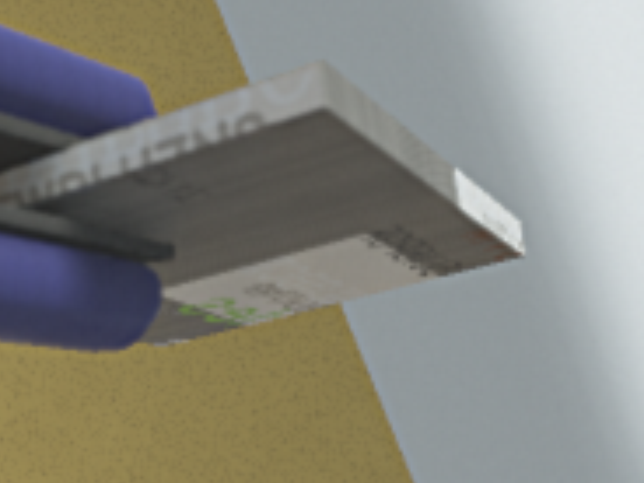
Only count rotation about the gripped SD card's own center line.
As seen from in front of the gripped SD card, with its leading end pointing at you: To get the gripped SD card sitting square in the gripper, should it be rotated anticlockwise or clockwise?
anticlockwise
